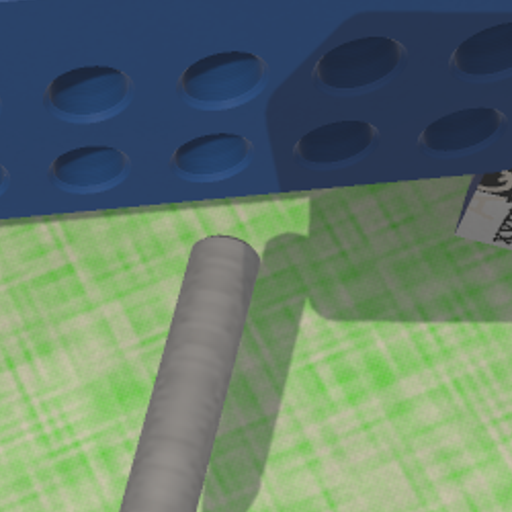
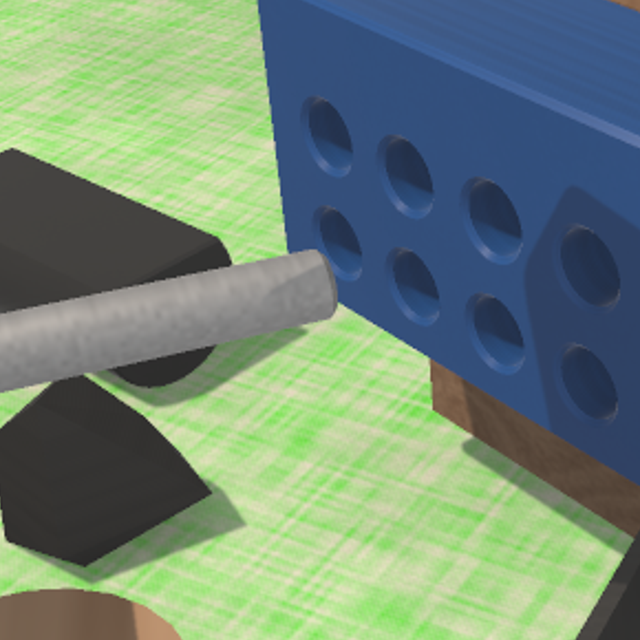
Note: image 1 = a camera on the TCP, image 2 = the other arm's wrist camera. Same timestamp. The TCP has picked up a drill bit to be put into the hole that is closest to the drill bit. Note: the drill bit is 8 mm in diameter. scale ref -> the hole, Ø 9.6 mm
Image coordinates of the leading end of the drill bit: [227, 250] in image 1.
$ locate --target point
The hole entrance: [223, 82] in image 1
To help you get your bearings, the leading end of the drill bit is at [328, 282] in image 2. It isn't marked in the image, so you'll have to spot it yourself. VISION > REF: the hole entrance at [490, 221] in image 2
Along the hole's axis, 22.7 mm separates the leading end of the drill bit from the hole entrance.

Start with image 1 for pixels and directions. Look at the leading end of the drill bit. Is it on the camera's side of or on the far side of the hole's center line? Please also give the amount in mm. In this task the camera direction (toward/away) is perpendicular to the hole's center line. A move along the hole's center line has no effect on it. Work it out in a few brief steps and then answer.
Image 1: leading end at [227, 250], hole at [223, 82]
Image 2: leading end at [328, 282], hole at [490, 221]
Let g be the gap along the axis, d the offset away from image 1's camera, and s the offset to the right in image 1
s ≈ -1.9 mm
In image 1 it looks 18.2 mm out along the axis: 0.82 g + 0.58 d = 18.2
In image 2 it looks -1.3 mm across the axis (down is positive): 0.89 d + 0.46 s = -1.3
Solving: g = 22.5 mm, d = -0.5 mm
So: Camera's side, 0.5 mm
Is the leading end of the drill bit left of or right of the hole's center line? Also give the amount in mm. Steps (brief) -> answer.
Leading end at [227, 250], hole at [223, 82]
Gap along the axis ≈ 22.7 mm
Pushed straight in, it lands at [206, 82]
Its miss has a component of 16.1 px left
Scale that way ≈ 8.6 px/mm
Offset = 16.1 / 8.6 = 1.9 mm
So: Left, 1.9 mm
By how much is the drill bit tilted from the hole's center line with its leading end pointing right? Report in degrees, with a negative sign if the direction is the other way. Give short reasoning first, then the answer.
Leading end at [227, 250]
30 mm back along its center line: [163, 488]
If it were straight, that would be at [256, 497]
The difference has a component of 90.7 px left
At about 9.4 px/mm, that's 90.7 / 9.4 = 9.6 mm
Its tail end leans asin(9.6 / 30) = 19° that way, so its leading end points right
So: +19
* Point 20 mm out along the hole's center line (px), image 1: [241, 229]
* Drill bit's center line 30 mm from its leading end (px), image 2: [56, 341]
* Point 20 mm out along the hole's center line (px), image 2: [358, 282]
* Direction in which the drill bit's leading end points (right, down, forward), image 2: [0.91, -0.24, 0.35]
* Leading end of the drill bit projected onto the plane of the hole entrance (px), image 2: [479, 213]
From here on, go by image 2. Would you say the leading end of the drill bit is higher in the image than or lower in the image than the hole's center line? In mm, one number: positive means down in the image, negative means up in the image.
-1.3
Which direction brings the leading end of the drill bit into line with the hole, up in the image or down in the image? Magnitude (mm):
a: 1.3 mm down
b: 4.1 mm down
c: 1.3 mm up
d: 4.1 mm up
a
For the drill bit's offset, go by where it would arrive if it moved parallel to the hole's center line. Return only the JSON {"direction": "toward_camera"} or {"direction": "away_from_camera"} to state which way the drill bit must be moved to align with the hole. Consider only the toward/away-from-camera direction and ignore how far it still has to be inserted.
{"direction": "toward_camera"}
